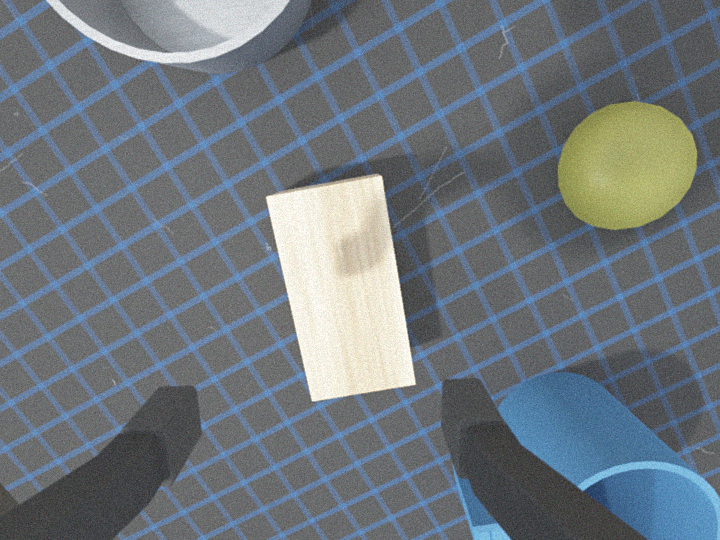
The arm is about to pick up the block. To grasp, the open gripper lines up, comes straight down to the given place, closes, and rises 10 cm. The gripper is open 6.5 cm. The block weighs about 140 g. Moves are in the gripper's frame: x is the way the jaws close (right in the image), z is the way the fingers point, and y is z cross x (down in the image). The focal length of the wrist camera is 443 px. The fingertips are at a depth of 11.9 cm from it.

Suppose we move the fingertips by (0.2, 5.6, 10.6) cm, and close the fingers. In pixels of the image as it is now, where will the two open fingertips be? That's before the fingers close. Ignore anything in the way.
(283, 396) and (405, 393)

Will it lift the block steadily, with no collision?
No.
